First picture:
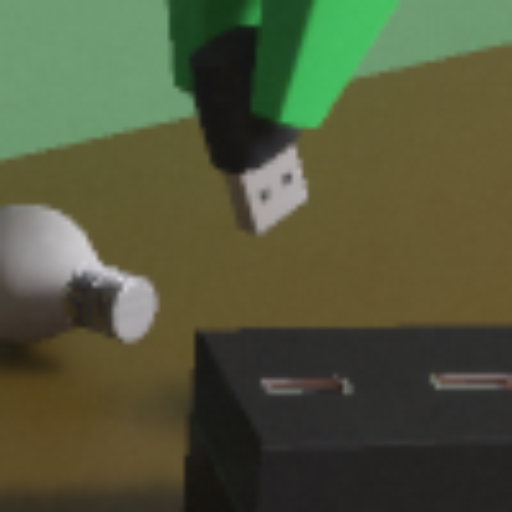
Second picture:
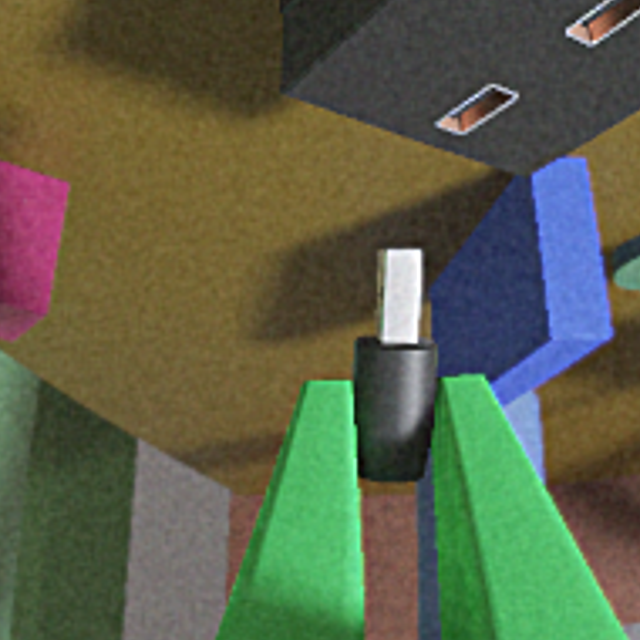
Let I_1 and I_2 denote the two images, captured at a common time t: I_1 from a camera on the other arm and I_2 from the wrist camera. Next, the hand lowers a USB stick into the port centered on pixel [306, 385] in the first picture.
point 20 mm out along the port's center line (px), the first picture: [315, 265]
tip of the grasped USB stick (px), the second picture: [399, 250]
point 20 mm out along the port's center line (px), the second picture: [488, 231]
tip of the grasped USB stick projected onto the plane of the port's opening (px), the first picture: [264, 357]
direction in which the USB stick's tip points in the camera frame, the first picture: [0.18, 0.77, 0.61]

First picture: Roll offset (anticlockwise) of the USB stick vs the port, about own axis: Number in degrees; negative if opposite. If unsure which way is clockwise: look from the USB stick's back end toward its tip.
32

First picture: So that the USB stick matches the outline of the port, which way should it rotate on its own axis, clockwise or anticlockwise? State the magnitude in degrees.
clockwise, 32°
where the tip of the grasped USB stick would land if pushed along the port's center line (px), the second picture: [392, 97]

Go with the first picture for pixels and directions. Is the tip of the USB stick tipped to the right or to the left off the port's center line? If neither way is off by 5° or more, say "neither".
right

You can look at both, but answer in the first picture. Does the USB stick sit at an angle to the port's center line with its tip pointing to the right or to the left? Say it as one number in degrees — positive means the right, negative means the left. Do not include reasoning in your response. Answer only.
16
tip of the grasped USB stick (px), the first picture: [273, 214]
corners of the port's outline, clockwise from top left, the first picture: [264, 381], [340, 379], [348, 390], [271, 392]

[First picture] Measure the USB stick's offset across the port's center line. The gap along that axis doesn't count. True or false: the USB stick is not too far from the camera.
False

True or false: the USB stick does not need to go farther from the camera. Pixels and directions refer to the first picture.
True
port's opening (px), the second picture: [476, 110]

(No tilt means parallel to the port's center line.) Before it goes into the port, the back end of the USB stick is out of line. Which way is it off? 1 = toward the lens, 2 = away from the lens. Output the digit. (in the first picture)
1
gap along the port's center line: 24.3 mm
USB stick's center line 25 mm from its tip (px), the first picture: [236, 75]
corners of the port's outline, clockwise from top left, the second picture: [438, 124], [491, 86], [515, 96], [461, 132]
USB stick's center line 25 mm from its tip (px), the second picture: [390, 435]

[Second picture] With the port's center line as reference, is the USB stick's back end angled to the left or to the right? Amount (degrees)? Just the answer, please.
left, 5°

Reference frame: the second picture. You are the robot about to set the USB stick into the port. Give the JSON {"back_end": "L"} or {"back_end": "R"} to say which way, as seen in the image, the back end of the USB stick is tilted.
{"back_end": "L"}

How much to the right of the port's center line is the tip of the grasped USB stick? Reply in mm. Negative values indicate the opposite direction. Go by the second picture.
-12.3

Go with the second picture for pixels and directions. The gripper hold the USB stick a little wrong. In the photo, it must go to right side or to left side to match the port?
Right side
